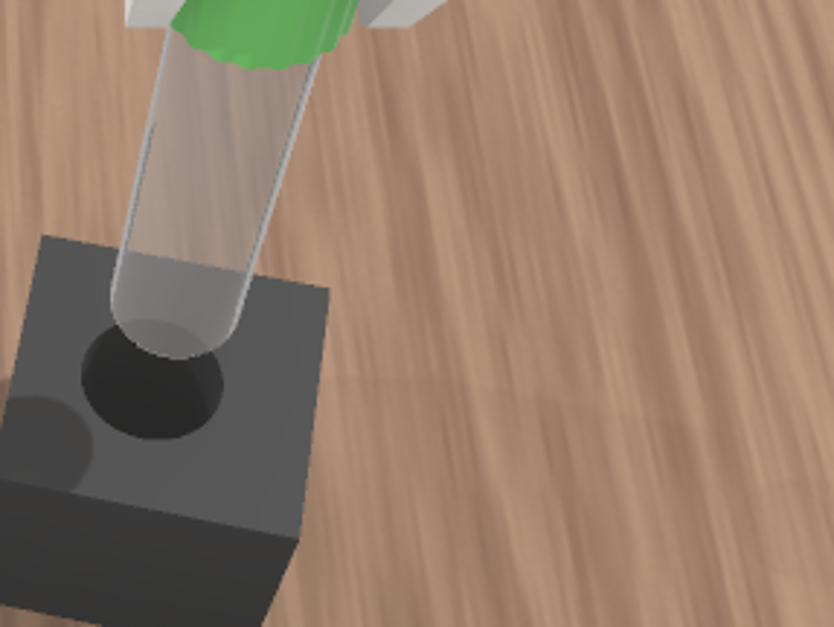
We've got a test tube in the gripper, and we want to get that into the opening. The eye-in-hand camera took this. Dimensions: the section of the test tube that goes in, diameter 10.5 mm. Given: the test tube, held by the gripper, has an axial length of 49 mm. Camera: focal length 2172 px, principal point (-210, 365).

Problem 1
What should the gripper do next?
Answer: It's lined up and straight, so guide it straight in.

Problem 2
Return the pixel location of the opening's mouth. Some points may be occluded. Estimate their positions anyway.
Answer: (151, 378)

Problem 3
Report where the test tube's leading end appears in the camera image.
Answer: (172, 309)

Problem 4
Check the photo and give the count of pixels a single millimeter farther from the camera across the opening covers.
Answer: 9.8

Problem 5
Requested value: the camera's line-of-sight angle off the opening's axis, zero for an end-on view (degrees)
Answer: 33

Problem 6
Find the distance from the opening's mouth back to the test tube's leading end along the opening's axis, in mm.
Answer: 10.9

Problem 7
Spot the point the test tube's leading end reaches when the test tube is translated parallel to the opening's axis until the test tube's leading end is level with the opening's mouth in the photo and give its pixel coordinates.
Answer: (153, 378)

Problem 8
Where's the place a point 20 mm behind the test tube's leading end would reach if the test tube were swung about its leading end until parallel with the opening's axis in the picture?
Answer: (213, 160)
